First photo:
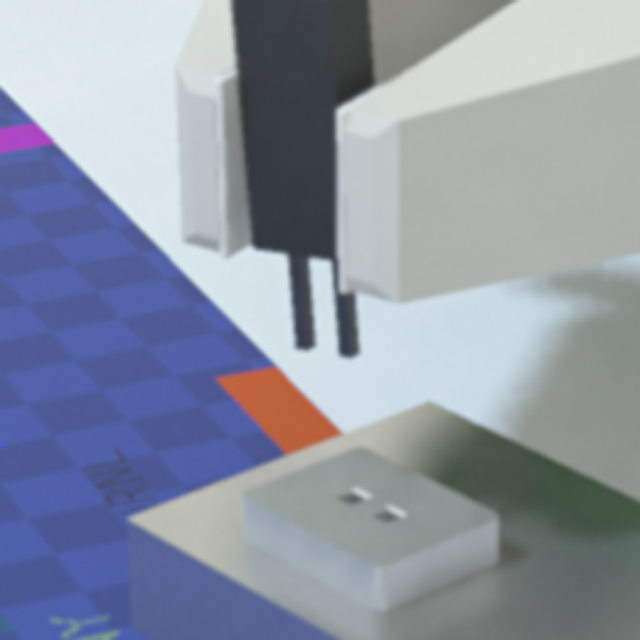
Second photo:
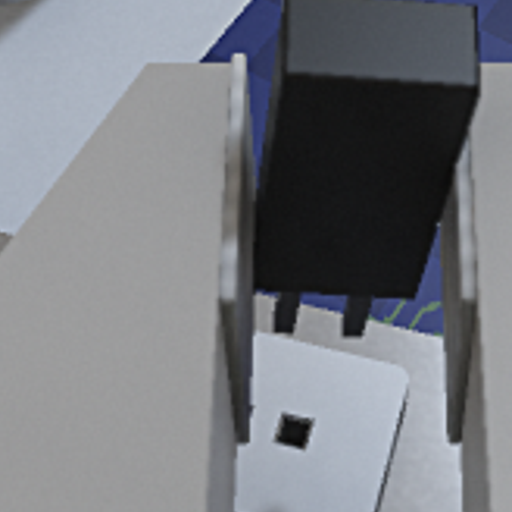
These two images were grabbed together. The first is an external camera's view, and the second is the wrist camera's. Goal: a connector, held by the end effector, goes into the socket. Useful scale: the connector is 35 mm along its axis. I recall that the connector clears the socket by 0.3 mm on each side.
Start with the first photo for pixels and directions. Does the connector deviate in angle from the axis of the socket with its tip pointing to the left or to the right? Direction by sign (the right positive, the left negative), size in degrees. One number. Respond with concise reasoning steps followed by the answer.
Tip at [327, 351]
30 mm back along its center line: [302, 41]
If it were straight, that would be at [323, 48]
The difference has a component of 21.1 px to the left
At about 11.06 px/mm, that's 21.1 / 11.06 = 1.9 mm
Its upper end leans asin(1.9 / 30) = 4° that way, so its tip points to the right
=> 4

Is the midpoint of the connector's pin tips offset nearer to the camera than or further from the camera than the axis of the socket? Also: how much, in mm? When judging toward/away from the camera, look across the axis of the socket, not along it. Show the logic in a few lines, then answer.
The first photo: tip at [327, 351], socket at [369, 505]
The second photo: tip at [317, 326], socket at [263, 423]
Let g be the gap along the axis, d the offset away from the first photo's camera, and s the offset to the right in the first photo
s ≈ -3.8 mm
In the first photo it looks 14.6 mm out along the axis: 0.89 g + 0.46 d = 14.6
In the second photo it looks 6.8 mm out along the axis: 0.43 g - 0.77 d - 0.47 s = 6.8
Solving: g = 15.3 mm, d = 2.1 mm
=> Further, 2.1 mm

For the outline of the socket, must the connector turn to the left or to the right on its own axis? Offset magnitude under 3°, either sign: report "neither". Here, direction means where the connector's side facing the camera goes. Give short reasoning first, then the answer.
Across its tip, its midline runs from [299, 347] to [356, 356]
Matched to the socket, that would run from [305, 344] to [350, 359]
So it's rolled about 15° to the right
=> Left

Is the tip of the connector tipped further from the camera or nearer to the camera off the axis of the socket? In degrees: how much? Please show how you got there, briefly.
If it were straight, the connector would be seen about 65° from end-on
It's seen about 70° from end-on
Its upper end leans 70 - 65 = 5° further from the camera, so its tip points nearer to the camera
=> Nearer, 5°
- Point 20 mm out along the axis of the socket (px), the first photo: [368, 314]
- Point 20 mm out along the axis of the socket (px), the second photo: [257, 301]
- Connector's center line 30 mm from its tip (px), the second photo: [369, 93]
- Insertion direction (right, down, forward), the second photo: [-0.02, 0.57, 0.82]
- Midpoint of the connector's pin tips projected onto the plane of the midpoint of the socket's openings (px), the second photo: [316, 417]
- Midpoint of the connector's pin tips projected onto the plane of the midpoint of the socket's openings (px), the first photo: [329, 496]
